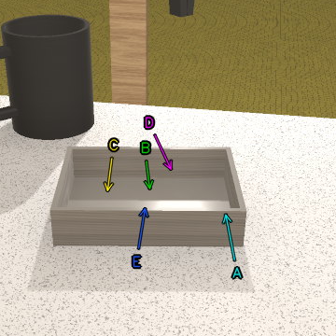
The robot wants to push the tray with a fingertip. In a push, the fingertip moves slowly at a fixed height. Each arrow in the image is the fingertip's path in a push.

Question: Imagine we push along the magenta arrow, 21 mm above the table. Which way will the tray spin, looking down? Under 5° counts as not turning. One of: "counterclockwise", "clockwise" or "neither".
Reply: clockwise
